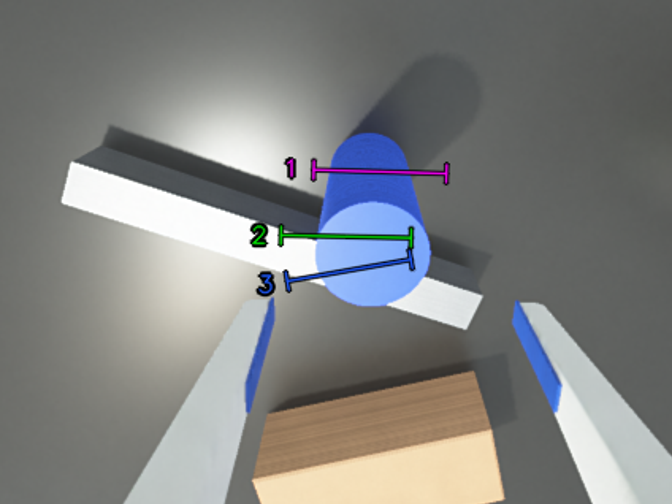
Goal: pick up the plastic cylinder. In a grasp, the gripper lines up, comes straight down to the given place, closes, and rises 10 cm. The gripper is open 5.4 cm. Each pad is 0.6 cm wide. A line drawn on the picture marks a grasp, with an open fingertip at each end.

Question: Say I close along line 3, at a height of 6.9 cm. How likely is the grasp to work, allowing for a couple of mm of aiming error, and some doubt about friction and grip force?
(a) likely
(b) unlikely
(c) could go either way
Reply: b
